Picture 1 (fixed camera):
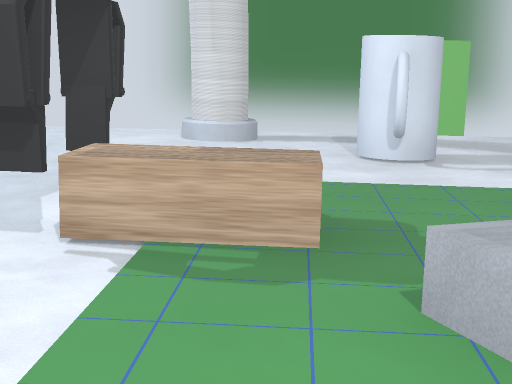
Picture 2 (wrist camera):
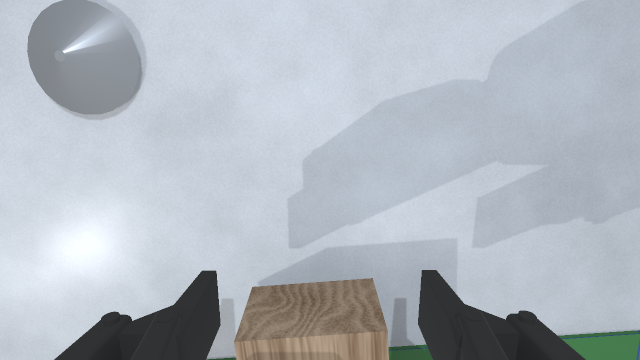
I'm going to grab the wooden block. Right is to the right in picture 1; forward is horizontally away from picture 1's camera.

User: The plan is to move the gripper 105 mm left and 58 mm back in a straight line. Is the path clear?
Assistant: Yes
